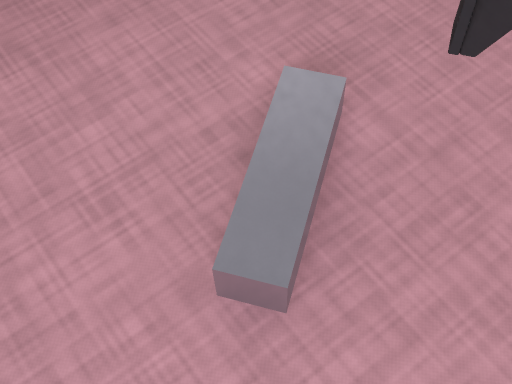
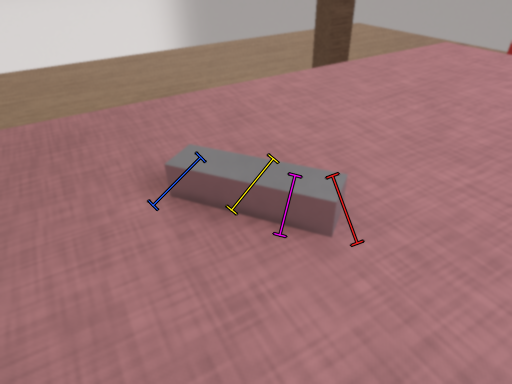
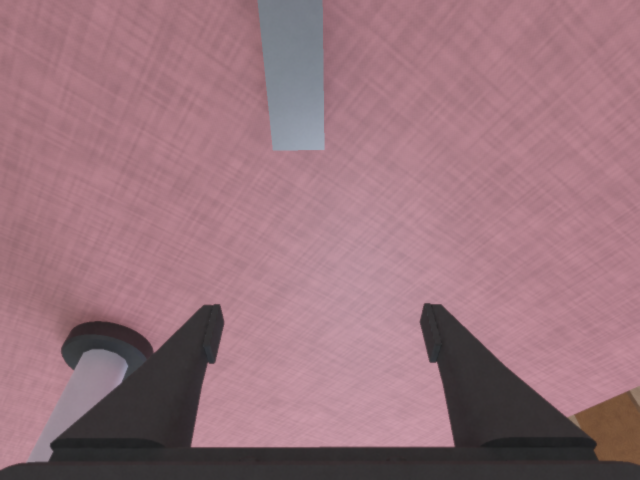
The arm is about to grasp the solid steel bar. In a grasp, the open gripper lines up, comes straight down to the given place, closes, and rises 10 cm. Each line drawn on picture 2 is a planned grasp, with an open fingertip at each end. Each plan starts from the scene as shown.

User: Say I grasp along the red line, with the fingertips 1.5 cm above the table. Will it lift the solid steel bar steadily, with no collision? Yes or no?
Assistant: No

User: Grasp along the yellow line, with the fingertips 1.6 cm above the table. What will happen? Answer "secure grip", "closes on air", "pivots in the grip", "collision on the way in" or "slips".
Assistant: secure grip

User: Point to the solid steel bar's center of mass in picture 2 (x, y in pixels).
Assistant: (253, 186)
